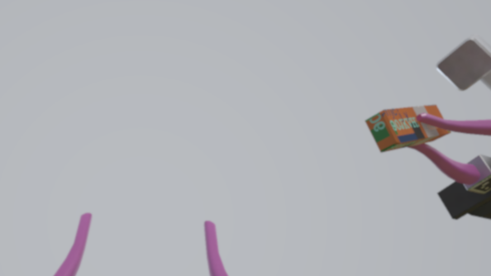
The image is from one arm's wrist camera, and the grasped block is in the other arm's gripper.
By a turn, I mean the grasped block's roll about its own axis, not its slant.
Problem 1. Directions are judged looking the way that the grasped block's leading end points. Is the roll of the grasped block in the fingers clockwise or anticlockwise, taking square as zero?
Anticlockwise
